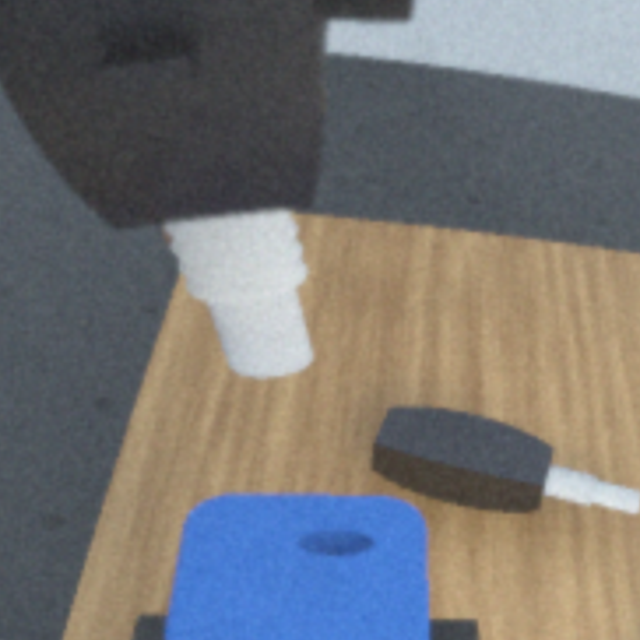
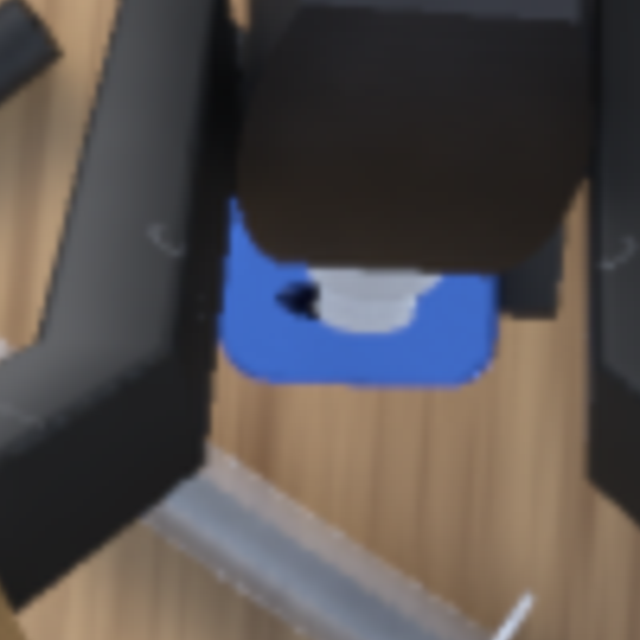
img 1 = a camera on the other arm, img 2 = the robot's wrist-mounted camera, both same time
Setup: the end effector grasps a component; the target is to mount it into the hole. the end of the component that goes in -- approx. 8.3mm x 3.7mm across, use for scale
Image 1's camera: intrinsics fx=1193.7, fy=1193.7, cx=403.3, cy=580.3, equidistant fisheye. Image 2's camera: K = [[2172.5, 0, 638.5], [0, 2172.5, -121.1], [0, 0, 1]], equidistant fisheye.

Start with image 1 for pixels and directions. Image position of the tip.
x=271, y=362

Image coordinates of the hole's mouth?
x=335, y=542

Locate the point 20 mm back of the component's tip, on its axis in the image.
x=228, y=220

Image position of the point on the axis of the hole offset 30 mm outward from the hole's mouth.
x=332, y=310

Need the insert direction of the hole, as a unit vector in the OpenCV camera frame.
[-0.03, 0.69, 0.72]

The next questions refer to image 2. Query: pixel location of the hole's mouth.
x=319, y=299

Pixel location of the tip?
x=364, y=314

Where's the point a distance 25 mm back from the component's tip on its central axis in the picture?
x=384, y=215

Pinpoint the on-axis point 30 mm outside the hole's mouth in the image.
x=287, y=287

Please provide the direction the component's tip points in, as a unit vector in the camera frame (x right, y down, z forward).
[-0.18, 0.49, 0.86]

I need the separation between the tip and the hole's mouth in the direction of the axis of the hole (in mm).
22.7 mm

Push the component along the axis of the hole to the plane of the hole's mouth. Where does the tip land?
x=380, y=320

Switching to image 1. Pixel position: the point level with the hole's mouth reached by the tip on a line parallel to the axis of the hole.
x=281, y=530

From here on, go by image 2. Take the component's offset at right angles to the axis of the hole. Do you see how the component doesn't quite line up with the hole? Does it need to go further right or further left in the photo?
It needs to go further left.

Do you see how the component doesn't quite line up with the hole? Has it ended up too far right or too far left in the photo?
It's ended up too far right.

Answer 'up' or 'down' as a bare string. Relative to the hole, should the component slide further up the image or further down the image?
up

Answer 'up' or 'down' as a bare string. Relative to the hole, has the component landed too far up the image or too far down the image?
down

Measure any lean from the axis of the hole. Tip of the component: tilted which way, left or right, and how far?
7° to the left

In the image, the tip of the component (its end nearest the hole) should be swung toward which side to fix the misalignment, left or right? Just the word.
right

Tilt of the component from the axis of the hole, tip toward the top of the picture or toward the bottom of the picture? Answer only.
Down

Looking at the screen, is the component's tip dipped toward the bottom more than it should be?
Yes
